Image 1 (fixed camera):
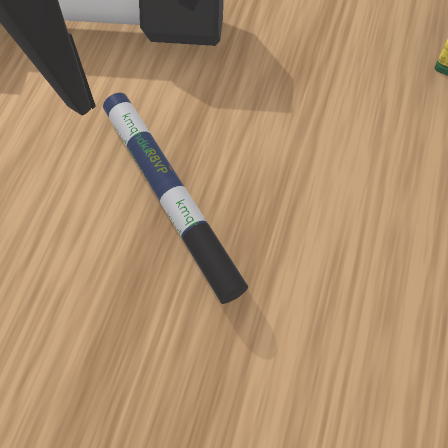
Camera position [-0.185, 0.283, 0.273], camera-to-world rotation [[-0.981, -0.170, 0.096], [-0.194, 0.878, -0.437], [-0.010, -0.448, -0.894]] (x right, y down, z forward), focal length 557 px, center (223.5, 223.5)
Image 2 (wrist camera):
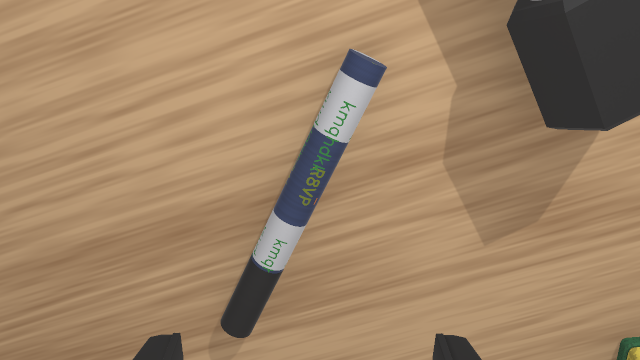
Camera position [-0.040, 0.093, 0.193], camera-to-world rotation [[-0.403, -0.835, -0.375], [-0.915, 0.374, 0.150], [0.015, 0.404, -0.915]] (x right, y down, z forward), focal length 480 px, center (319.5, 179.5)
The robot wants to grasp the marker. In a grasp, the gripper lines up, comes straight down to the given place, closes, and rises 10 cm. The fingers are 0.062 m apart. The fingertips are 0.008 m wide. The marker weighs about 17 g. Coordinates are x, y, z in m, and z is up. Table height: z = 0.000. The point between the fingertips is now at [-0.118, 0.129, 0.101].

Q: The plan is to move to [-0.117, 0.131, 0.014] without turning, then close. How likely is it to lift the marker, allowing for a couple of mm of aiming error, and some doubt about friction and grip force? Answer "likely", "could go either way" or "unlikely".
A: unlikely
